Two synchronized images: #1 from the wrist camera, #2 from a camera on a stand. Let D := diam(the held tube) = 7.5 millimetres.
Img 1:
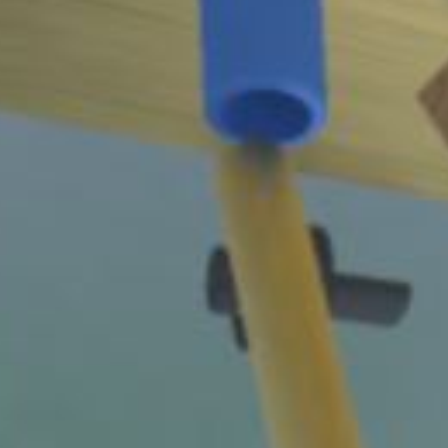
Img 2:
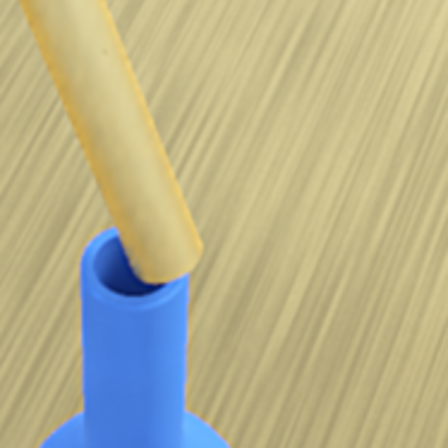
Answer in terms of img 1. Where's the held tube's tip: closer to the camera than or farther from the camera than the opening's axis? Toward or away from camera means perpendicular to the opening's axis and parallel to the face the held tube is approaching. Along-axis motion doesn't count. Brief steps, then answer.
Img 1: leading end at (253,172), opening at (266,117)
Img 2: leading end at (167,256), opening at (134,264)
Let g be the gap along the axis, d the offset away from img 1's camera, and s the offset to the right in img 1
s ≈ -1.4 mm
In img 1 it looks 4.5 mm out along the axis: 0.85 g + 0.53 d = 4.5
In img 2 it looks 3.4 mm across the axis (right is positive): 1.0 d + 0.03 s = 3.4
Solving: g = 3.1 mm, d = 3.4 mm
=> Farther
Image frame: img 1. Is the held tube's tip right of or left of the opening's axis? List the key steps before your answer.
Leading end at (253,172), opening at (266,117)
Gap along the axis ≈ 3.2 mm
Pushed straight in, it lands at (251,139)
Its miss has a component of 15.3 px left
Scale that way ≈ 10.95 px/mm
Offset = 15.3 / 10.95 = 1.4 mm
=> Left
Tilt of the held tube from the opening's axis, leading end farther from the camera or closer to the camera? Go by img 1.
Farther
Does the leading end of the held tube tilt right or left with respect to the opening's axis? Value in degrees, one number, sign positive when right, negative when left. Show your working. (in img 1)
Leading end at (253,172)
20 mm back along its center line: (291,340)
If it were straight, that would be at (261,381)
The difference has a component of 31.3 px right
At about 11.22 px/mm, that's 31.3 / 11.22 = 2.8 mm
Its rear end leans asin(2.8 / 20) = 8° that way, so its leading end points left
=> -8
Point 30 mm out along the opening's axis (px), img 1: (279,440)
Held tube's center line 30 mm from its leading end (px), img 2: (75,34)
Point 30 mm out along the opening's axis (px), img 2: (134,68)
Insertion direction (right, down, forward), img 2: [-0.04, 0.72, 0.69]
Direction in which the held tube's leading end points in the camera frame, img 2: [0.26, 0.78, 0.57]
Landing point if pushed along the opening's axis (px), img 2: (167,275)
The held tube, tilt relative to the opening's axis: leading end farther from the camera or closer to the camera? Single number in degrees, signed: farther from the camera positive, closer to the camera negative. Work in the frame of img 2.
-9
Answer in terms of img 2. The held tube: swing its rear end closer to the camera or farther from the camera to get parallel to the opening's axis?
Closer
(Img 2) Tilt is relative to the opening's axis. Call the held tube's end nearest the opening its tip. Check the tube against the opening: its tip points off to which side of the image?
Right
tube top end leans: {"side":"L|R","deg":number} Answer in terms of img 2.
{"side":"L","deg":17}
